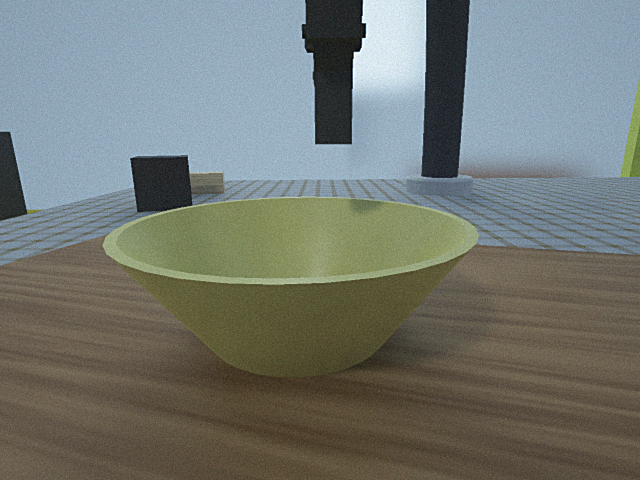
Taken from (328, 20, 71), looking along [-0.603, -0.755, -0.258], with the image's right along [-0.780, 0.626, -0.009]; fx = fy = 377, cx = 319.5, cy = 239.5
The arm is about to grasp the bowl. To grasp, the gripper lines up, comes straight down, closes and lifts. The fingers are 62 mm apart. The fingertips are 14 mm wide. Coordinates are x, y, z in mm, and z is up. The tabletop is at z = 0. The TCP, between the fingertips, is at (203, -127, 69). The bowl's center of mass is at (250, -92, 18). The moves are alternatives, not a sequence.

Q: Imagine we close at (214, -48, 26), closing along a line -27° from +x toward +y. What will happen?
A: It swings in the fingers, since they grip too far from its center of mass.

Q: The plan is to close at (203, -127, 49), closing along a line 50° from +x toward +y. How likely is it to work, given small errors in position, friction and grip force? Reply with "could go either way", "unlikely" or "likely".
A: unlikely

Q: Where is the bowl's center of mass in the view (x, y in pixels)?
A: (297, 281)
